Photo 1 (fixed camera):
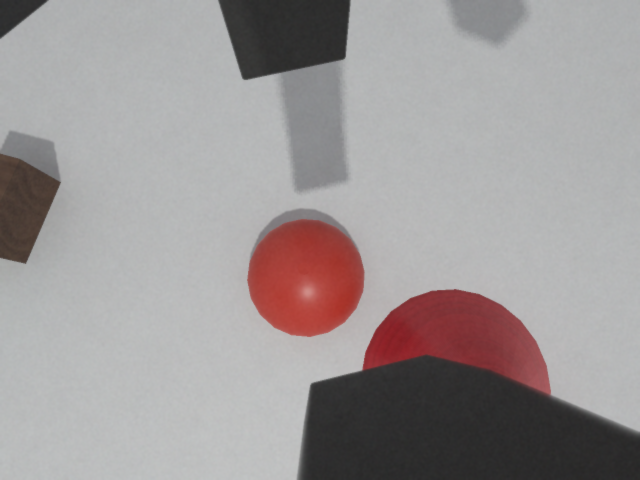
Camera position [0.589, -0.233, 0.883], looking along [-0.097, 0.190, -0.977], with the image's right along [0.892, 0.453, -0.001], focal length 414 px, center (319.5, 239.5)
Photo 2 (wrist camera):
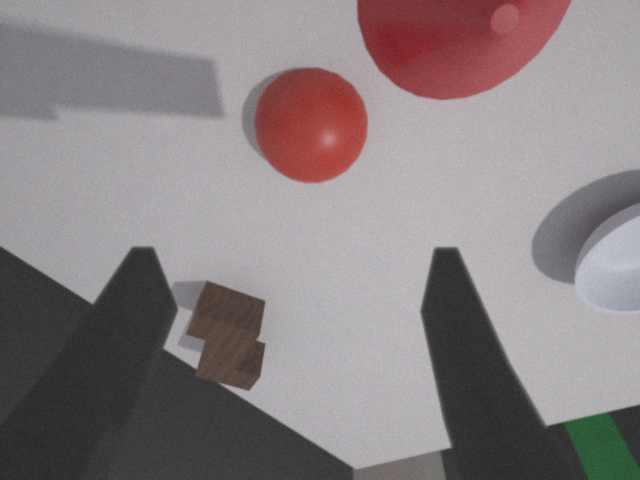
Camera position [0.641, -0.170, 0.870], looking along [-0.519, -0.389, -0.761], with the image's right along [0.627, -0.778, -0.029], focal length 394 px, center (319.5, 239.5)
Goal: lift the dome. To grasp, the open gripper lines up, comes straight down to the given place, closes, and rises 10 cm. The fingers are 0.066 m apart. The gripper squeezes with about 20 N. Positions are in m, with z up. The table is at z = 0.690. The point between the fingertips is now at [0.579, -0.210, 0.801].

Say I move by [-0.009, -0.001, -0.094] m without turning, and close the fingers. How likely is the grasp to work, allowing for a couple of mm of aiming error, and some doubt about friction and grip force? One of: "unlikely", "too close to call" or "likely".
too close to call

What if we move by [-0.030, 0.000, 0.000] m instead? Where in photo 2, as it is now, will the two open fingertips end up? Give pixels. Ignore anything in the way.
[124, 334] and [346, 336]

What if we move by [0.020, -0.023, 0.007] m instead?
[282, 300] and [564, 302]
